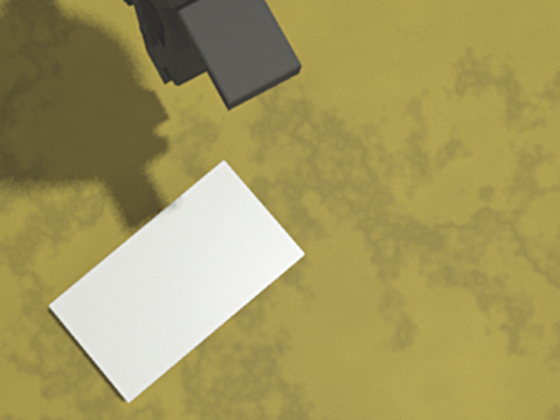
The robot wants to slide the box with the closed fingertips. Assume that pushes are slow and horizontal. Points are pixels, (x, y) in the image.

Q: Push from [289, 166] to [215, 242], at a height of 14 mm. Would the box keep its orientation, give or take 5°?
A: Yes
